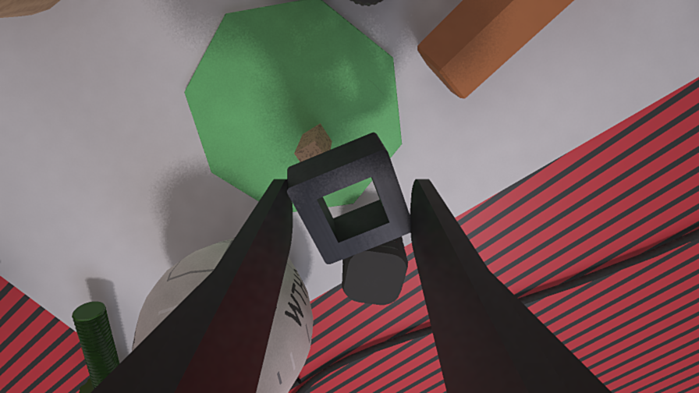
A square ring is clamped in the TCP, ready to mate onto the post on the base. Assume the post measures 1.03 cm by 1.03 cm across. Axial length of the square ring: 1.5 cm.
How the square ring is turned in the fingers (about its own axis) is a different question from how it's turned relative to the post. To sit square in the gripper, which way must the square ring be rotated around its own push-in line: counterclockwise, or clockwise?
It must be rotated clockwise, by 21 degrees.
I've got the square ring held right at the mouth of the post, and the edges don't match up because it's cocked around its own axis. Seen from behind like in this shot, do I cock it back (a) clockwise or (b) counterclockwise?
b
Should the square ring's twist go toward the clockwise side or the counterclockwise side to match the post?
counterclockwise
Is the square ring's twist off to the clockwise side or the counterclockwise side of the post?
clockwise
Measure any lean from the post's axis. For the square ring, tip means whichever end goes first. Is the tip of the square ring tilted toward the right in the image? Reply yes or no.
no
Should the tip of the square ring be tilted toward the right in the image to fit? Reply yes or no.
yes
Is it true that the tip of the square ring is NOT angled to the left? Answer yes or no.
no
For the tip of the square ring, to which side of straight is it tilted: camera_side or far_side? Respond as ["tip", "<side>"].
["tip", "camera_side"]
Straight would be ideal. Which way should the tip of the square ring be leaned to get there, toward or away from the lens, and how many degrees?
Away from the lens, 3°
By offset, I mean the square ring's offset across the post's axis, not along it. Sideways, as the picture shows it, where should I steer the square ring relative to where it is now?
Further left
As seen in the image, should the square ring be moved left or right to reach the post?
Left
